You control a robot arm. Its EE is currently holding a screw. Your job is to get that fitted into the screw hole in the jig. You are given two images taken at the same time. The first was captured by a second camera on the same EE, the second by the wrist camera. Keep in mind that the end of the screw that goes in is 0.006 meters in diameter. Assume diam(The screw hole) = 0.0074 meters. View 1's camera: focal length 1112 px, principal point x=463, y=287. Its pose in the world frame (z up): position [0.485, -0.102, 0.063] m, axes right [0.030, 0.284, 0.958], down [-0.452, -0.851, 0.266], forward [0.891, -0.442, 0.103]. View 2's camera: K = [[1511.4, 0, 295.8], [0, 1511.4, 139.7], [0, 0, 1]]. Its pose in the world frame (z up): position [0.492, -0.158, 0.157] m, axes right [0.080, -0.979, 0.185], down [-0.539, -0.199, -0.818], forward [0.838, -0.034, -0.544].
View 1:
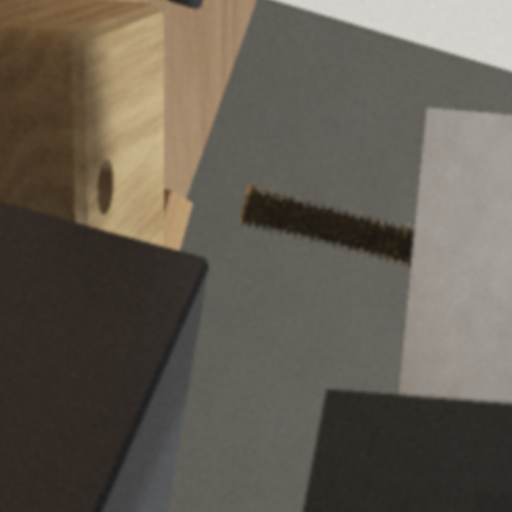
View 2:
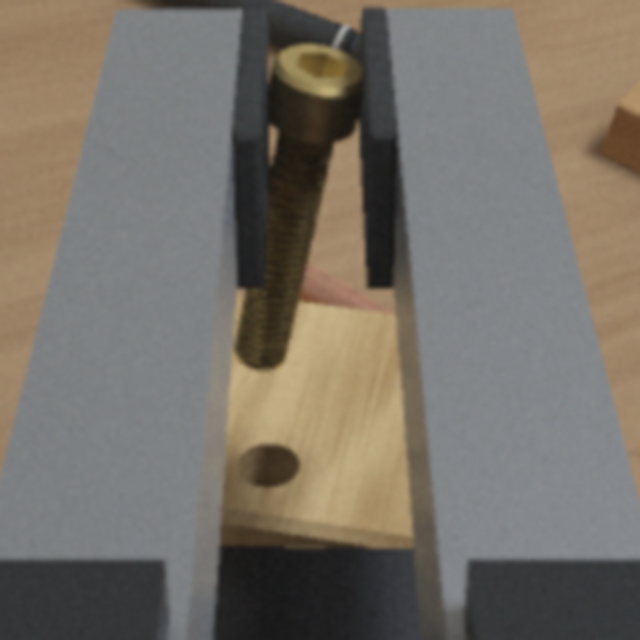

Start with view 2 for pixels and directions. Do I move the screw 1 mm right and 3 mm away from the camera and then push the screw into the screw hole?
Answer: Not yet. Swing the screw's back end 11° left, pivoting on its tip. Then make that move, and slide it straight in.
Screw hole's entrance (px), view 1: x=105, y=187
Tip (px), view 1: x=245, y=204
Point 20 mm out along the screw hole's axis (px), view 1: x=258, y=199
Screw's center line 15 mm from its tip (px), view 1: x=358, y=233
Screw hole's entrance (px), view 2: x=268, y=465
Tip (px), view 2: x=259, y=354
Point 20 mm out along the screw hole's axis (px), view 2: x=265, y=329
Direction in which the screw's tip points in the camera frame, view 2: [-0.18, 0.84, 0.52]
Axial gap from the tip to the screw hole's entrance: 19 mm
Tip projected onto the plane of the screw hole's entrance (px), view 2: x=263, y=481
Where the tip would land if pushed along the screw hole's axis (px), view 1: x=99, y=192

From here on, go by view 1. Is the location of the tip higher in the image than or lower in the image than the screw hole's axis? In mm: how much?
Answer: 1 mm lower

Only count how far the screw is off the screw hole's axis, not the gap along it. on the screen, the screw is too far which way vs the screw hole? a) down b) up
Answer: a

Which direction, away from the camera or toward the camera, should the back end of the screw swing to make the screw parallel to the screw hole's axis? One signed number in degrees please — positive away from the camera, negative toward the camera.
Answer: -5

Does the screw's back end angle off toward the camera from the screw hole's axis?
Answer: No
